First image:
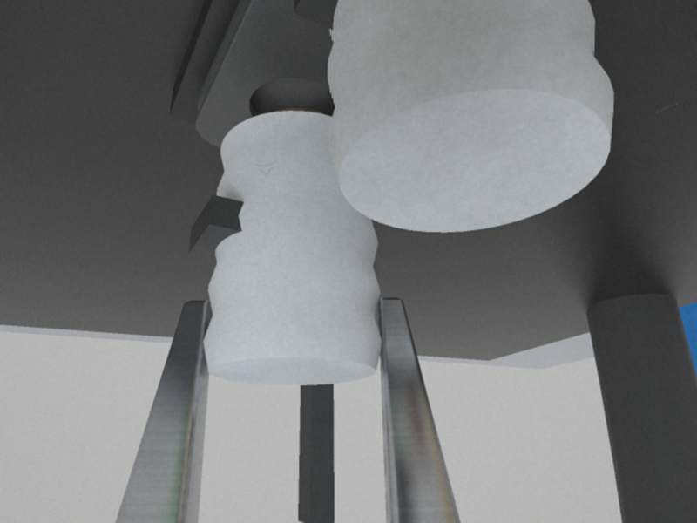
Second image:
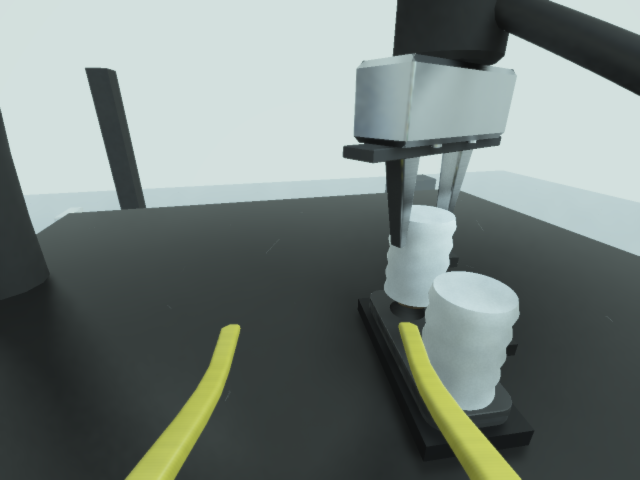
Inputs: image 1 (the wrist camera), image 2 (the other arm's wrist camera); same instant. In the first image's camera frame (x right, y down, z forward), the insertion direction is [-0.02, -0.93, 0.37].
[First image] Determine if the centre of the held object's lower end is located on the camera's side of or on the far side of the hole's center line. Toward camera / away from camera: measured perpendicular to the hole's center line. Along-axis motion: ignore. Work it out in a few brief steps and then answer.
The first image: tip at [299, 136], hole at [294, 109]
The second image: tip at [411, 298], hole at [407, 309]
Let g be the gap along the axis, d the offset away from the first image's camera, and s the offset to the right in the first image
s ≈ 1.4 mm
In the first image it looks 6.9 mm out along the axis: 0.78 g + 0.62 d = 6.9
In the second image it looks 1.8 mm across the axis (right is positive): -0.77 d - 0.64 s = 1.8
Solving: g = 11.6 mm, d = -3.5 mm
=> Camera's side
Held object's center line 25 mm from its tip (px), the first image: [297, 220]
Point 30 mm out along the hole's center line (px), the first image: [292, 203]
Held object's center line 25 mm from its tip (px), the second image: [416, 267]
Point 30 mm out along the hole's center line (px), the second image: [412, 273]
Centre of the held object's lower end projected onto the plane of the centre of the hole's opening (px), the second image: [409, 312]
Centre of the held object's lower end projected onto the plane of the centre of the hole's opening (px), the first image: [299, 101]

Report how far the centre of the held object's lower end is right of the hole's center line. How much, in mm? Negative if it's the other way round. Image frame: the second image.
1.8

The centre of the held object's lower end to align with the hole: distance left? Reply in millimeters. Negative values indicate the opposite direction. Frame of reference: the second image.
1.8

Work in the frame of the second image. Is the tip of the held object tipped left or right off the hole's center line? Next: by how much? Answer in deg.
0 deg

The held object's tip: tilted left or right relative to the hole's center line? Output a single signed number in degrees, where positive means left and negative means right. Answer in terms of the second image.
0
